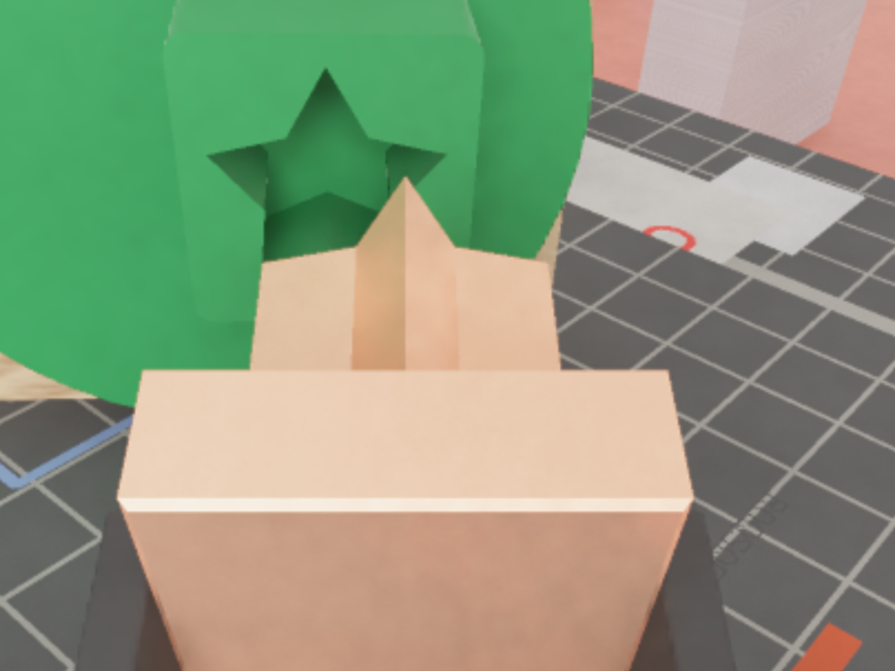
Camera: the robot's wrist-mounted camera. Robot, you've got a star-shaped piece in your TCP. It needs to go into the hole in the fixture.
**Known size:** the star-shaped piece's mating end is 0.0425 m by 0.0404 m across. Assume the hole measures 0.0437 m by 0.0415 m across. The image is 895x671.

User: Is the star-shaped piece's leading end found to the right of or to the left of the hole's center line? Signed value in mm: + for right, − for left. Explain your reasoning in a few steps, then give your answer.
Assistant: Leading end at (405, 293), hole at (328, 191)
Gap along the axis ≈ 41.4 mm
Pushed straight in, it lands at (389, 171)
Its miss has a component of 62.2 px right
Scale that way ≈ 5.41 px/mm
Offset = 62.2 / 5.41 = 11.5 mm
Final answer: 11.5
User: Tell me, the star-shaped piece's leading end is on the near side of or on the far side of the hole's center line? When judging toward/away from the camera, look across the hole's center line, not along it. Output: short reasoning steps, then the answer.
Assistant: Leading end at (405, 293), hole at (328, 191)
Gap along the axis ≈ 41.4 mm
Pushed straight in, it lands at (389, 171)
Its miss has a component of 14.7 px to the near side
Scale that way ≈ 5.06 px/mm
Offset = 14.7 / 5.06 = 2.9 mm
Final answer: near side
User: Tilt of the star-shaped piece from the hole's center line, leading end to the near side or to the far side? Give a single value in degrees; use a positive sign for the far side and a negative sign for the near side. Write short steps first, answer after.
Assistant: If it were straight, the star-shaped piece would be seen about 32° from end-on
It's seen about 43° from end-on
Its back end leans 43 - 32 = 11° to the far side, so its leading end points to the near side
Final answer: -11
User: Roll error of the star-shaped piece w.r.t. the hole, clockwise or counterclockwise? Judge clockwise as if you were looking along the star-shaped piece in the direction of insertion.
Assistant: counterclockwise
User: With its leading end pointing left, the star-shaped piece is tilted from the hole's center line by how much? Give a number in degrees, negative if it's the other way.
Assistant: -5
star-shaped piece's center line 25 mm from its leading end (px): (405, 415)
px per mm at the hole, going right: 5.4
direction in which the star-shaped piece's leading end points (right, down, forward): [0.00, -0.80, 0.60]
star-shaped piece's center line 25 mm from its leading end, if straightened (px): (418, 391)
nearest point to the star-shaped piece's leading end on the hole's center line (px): (333, 315)
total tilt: 11°
